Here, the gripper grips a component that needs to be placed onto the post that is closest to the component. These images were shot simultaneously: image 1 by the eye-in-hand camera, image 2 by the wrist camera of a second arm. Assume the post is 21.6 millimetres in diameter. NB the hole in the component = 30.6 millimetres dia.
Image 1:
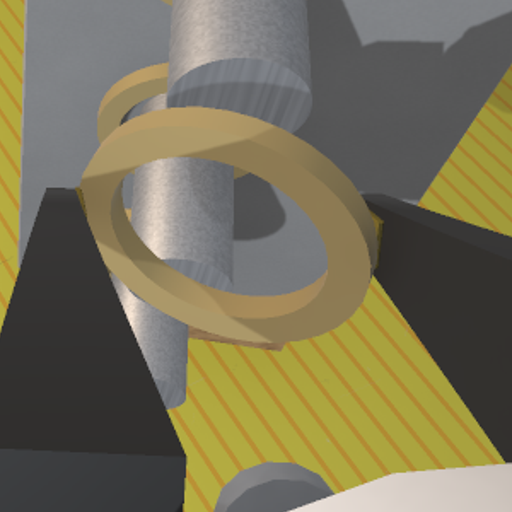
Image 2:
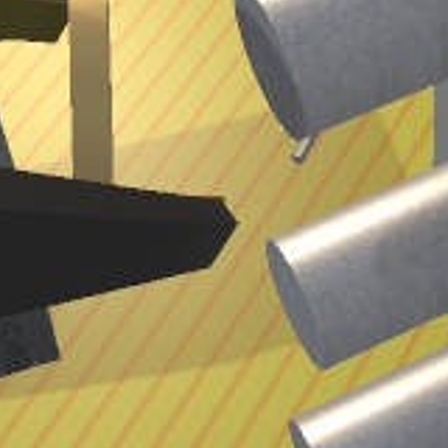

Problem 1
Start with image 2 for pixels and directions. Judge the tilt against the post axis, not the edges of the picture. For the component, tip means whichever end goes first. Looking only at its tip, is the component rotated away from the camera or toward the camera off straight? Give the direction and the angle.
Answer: Toward the camera, 6°
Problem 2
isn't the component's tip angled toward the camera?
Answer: yes
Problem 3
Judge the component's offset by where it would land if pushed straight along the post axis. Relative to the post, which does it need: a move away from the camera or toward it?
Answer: toward
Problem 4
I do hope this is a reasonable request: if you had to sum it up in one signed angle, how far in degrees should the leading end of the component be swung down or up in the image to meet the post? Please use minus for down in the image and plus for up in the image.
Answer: +20°
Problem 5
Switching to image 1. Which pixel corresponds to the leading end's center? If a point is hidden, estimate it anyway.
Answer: (222, 220)
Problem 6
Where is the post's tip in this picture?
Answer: (237, 105)
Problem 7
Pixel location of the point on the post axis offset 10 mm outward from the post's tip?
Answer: (237, 156)
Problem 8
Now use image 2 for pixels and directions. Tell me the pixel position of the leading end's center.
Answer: (109, 119)
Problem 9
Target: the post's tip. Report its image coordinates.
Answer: (268, 61)
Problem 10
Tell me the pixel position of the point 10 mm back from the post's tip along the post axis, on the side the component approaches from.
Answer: (194, 90)
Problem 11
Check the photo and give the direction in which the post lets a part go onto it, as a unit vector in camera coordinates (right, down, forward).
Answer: [0.89, -0.35, 0.30]
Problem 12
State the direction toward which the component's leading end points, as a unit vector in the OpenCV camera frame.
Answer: [0.98, -0.03, 0.18]
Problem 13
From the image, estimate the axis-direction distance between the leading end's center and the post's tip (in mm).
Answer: 20.8 mm
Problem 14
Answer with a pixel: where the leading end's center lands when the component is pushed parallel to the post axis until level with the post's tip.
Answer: (263, 59)
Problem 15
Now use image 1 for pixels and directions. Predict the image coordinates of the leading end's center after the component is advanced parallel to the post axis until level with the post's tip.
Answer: (224, 109)
